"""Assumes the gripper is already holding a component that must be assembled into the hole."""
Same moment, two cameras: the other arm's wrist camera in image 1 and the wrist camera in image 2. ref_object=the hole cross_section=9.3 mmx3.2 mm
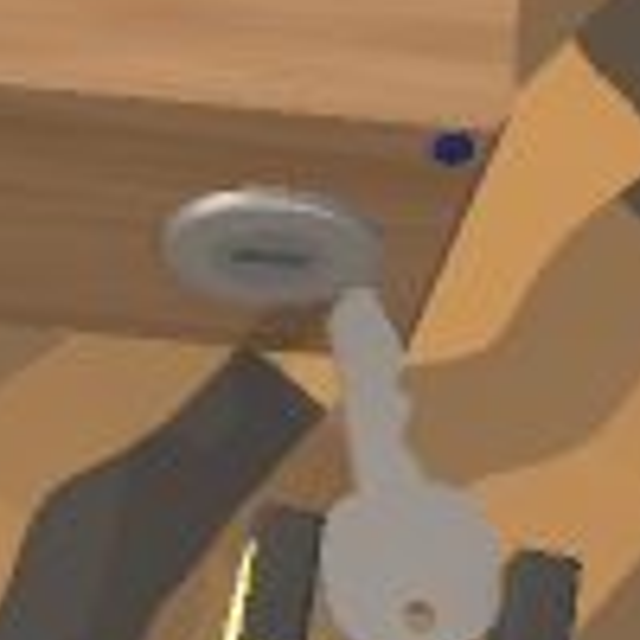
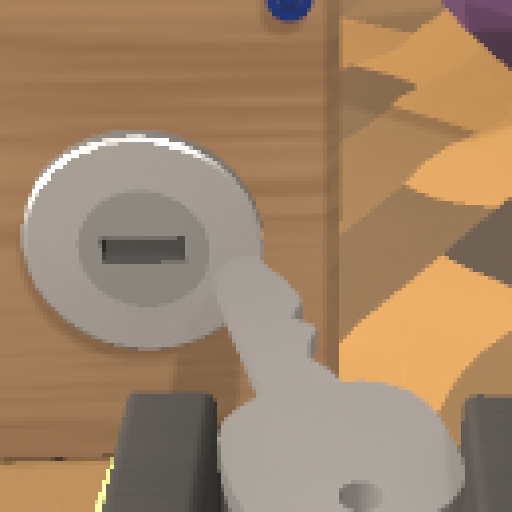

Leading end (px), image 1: [360, 292]
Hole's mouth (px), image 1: [269, 257]
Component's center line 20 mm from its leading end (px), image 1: [385, 441]
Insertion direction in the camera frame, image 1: [0.11, -0.95, 0.30]
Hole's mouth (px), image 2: [143, 250]
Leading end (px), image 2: [246, 266]
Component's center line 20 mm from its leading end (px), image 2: [292, 365]
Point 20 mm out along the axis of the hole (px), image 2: [135, 347]
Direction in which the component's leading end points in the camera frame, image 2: [-0.30, -0.63, 0.72]
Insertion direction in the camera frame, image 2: [-0.10, -0.64, 0.76]
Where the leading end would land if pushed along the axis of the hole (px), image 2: [245, 252]
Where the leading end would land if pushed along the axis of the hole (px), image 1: [361, 269]

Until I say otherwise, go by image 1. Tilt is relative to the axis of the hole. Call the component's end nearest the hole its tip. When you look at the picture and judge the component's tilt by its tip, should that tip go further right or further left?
The tip should go further right.

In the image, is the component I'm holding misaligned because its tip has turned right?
No

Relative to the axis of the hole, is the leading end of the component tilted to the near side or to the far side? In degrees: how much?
Near side, 2.6 degrees

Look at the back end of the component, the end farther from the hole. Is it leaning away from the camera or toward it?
Away

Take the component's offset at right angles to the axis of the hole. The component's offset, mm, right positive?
11.3 mm

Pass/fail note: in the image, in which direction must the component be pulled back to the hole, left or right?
Left

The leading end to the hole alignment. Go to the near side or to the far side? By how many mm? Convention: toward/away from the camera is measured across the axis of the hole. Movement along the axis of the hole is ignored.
Near side, 2.0 mm

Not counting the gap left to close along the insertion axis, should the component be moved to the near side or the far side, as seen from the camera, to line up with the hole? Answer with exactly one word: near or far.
near
